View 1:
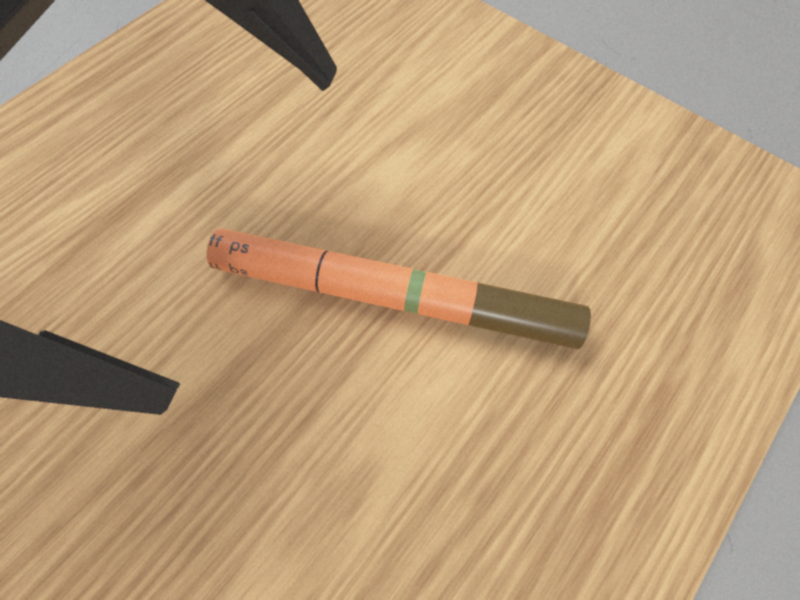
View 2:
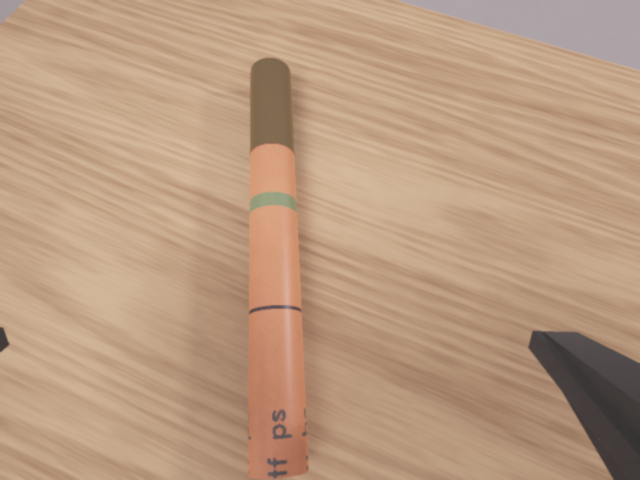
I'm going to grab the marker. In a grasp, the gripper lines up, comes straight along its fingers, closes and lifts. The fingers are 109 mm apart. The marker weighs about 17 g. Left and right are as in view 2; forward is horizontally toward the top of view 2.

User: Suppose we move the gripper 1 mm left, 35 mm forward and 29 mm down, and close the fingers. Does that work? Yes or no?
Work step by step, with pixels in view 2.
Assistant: Open fingertips: (106, 235) and (457, 238)
Their height above the table: 16 mm
Way in: clear.
The fingers overlap it by 2 mm from their tips.
They meet a corner or a slope.
That's too steep for friction to hold.
Answer: No

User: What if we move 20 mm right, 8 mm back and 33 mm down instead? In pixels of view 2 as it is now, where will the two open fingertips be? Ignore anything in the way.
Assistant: (158, 382) and (546, 384)
